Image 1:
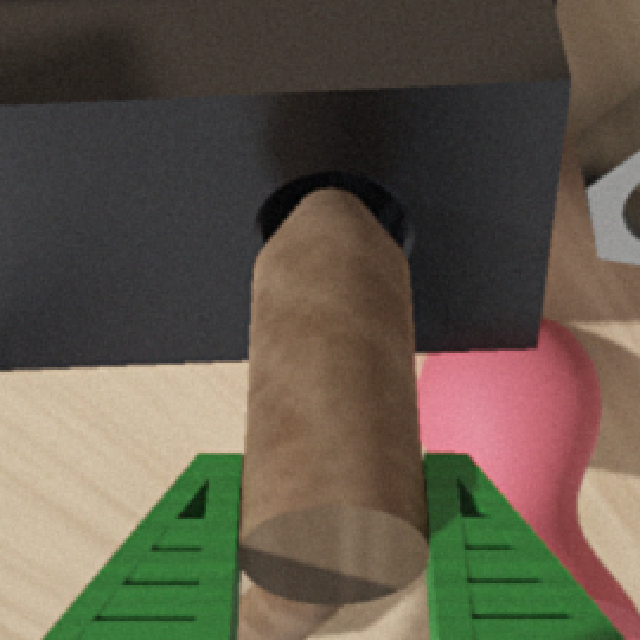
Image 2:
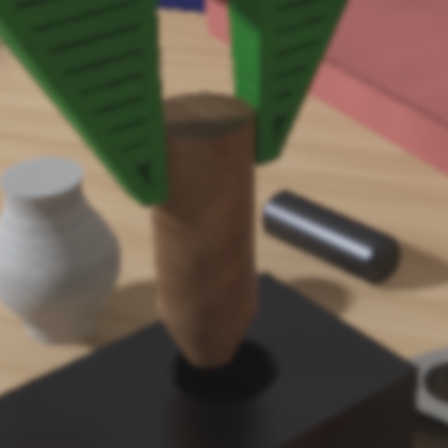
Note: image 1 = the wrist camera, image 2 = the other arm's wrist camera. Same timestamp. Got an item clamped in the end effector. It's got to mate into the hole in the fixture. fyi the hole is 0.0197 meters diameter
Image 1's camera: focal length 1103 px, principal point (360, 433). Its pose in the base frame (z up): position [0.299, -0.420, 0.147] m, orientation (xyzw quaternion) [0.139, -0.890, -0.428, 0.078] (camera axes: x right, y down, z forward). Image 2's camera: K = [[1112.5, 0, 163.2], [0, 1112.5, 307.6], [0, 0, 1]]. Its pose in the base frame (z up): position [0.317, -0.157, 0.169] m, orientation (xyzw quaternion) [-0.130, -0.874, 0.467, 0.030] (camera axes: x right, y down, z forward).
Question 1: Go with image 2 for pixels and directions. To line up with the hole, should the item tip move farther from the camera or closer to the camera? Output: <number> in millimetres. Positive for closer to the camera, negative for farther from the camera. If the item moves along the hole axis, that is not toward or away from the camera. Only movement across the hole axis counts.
4

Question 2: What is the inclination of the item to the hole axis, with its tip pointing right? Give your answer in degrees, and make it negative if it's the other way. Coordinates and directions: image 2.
0

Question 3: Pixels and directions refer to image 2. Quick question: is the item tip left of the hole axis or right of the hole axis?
left

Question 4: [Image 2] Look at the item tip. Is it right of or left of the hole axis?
left
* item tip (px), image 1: (331, 215)
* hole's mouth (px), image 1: (334, 235)
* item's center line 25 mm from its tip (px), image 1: (332, 360)
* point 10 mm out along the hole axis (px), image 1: (334, 288)
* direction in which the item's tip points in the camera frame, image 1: [-0.02, -0.79, 0.61]
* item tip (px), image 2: (209, 353)
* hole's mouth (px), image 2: (224, 369)
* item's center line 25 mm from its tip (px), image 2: (204, 246)
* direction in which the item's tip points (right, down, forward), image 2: [0.06, 0.82, 0.57]
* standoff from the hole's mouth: 1 mm
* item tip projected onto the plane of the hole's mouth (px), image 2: (210, 358)
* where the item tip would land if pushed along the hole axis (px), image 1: (331, 209)
